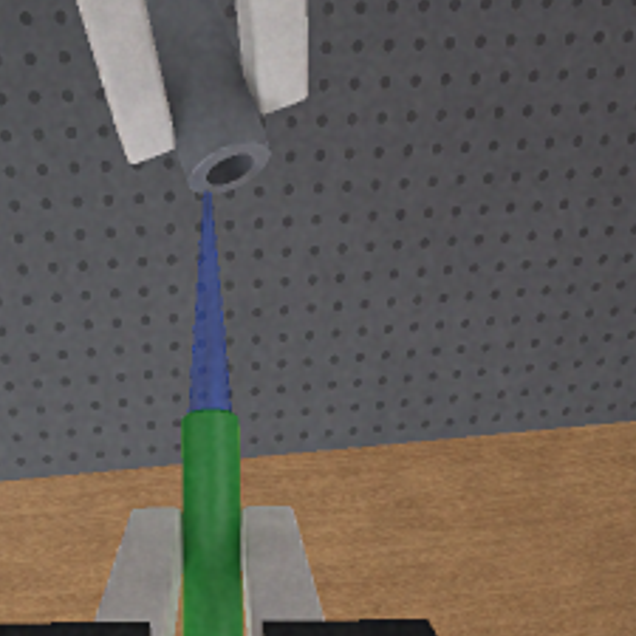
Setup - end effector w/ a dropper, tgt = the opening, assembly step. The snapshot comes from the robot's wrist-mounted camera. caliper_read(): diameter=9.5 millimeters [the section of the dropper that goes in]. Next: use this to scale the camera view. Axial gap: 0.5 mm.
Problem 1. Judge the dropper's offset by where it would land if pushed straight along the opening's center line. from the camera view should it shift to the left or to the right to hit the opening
to the right
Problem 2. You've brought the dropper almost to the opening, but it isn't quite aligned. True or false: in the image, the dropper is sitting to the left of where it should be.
True
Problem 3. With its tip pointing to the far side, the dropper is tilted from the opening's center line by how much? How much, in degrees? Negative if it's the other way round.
+8
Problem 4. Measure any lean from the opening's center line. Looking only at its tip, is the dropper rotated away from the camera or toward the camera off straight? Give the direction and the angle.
Away from the camera, 8°
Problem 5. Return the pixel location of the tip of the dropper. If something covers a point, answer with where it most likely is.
(207, 193)
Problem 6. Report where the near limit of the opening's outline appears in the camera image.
(226, 158)
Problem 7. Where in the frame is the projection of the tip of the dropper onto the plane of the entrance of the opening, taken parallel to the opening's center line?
(206, 191)
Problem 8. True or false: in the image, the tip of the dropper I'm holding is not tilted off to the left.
True
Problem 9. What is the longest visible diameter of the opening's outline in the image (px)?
52 px
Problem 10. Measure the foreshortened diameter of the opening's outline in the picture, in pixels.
24 px
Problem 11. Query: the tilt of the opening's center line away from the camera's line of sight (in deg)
64°
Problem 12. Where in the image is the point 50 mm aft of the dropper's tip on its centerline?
(210, 407)
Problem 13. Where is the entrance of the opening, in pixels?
(230, 170)
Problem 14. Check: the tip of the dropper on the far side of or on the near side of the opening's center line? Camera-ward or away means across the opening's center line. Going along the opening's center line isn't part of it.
Far side
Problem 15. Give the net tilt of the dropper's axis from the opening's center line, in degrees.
19°
